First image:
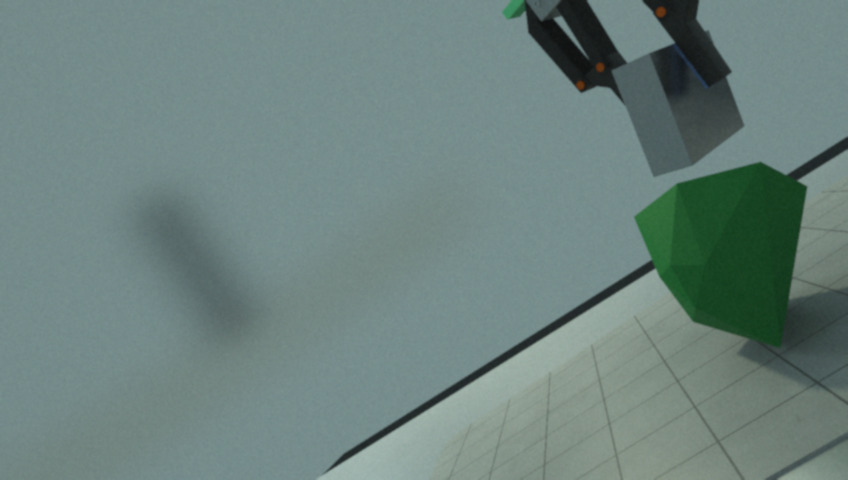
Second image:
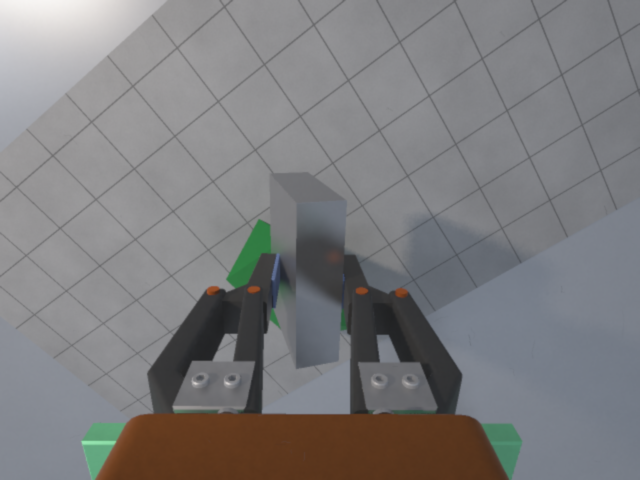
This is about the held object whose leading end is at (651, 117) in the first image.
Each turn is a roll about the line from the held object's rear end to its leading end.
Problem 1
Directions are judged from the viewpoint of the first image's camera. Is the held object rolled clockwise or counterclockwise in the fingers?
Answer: clockwise
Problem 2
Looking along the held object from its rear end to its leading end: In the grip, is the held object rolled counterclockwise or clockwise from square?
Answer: counterclockwise
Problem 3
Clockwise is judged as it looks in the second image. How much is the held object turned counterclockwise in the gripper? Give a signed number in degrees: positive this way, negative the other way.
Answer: +16
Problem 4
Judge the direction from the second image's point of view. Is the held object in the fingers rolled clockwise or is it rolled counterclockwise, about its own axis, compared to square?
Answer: counterclockwise
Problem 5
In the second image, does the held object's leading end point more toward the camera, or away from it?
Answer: away
